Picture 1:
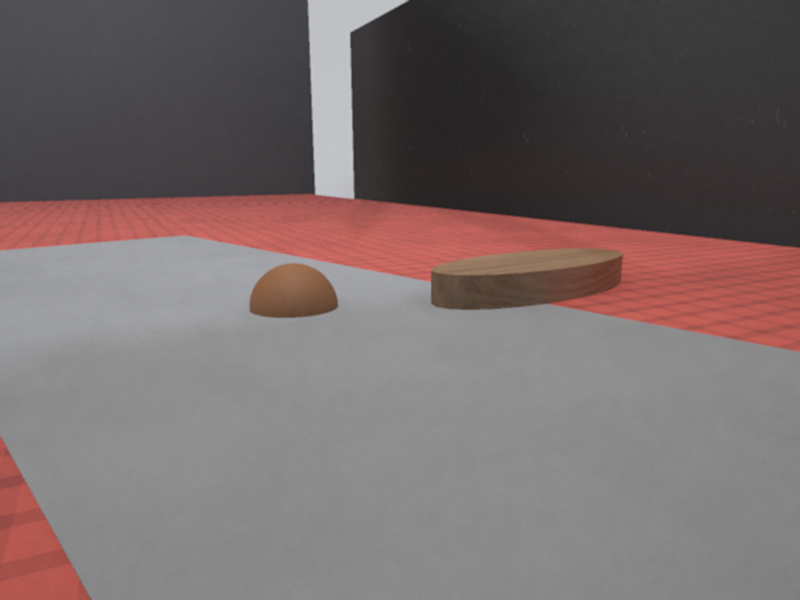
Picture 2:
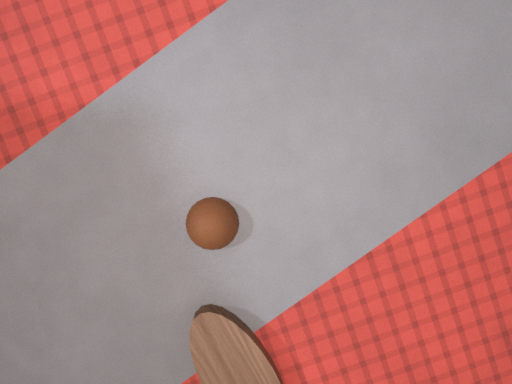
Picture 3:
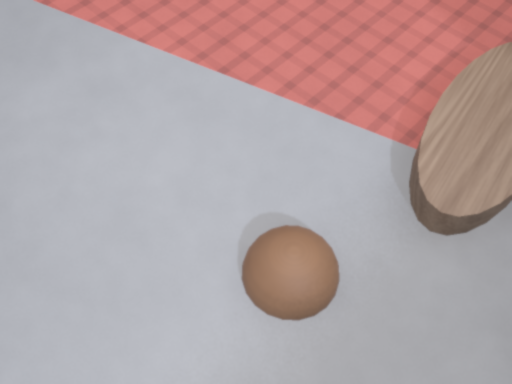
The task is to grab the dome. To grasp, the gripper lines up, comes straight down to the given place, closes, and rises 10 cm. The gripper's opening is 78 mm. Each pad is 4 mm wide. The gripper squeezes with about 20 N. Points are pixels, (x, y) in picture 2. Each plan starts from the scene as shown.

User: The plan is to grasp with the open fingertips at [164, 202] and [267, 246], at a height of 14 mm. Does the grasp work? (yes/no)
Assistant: no

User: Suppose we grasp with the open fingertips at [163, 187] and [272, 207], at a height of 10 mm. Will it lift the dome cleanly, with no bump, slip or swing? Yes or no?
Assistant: No
